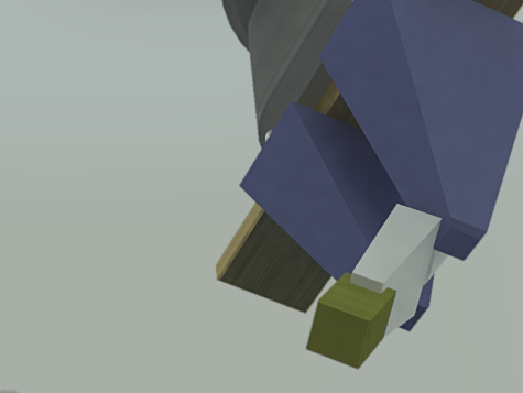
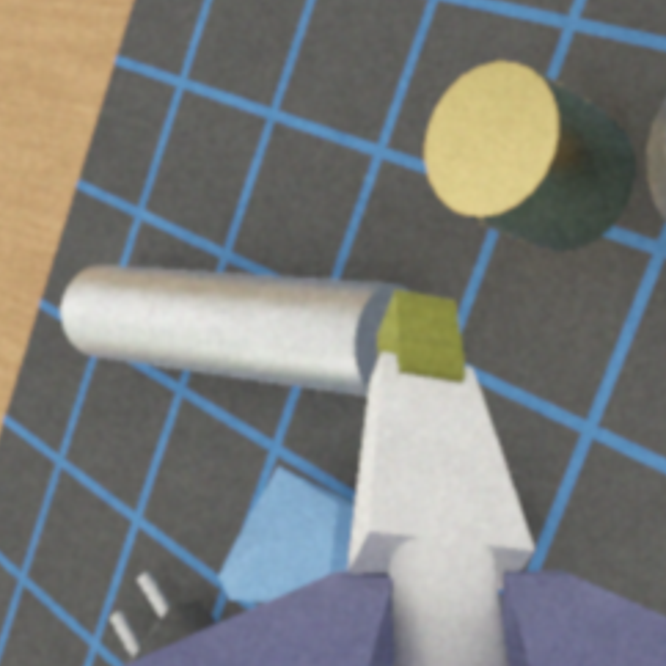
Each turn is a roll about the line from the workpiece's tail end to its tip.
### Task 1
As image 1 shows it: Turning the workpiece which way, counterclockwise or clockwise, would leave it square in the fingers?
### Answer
clockwise
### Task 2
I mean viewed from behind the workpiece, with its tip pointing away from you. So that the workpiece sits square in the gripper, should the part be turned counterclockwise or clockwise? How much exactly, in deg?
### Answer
19.3 degrees counterclockwise
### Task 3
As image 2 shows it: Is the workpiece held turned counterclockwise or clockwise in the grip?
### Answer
clockwise
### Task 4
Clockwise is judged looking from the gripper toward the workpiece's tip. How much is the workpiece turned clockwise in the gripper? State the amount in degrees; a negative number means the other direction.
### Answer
19.3
